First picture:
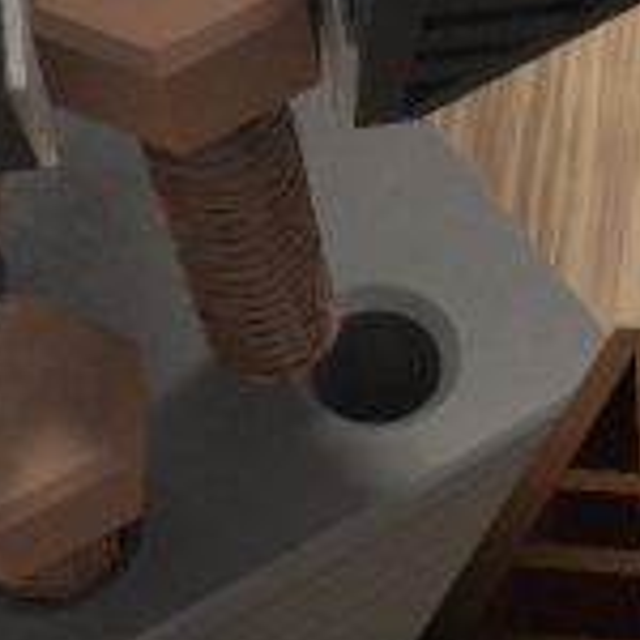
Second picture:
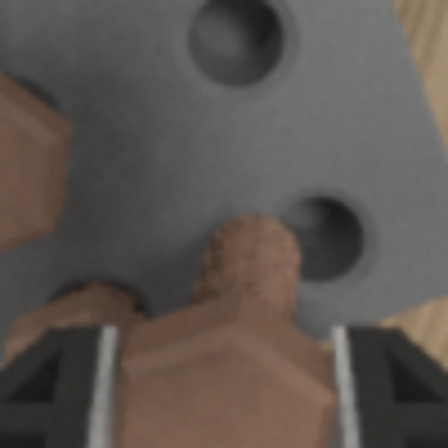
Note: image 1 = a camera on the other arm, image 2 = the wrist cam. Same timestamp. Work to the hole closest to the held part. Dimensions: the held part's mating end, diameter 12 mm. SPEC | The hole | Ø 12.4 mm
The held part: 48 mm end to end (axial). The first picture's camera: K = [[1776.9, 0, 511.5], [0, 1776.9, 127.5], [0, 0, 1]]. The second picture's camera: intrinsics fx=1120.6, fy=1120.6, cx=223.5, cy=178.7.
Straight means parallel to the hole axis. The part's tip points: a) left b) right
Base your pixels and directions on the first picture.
b
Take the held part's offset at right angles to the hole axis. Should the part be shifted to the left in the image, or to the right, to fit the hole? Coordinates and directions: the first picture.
It should be shifted to the right.
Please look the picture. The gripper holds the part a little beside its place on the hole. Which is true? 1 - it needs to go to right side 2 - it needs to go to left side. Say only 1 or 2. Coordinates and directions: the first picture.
1
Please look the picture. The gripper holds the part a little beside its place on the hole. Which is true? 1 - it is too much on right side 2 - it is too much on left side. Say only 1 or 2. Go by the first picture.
2
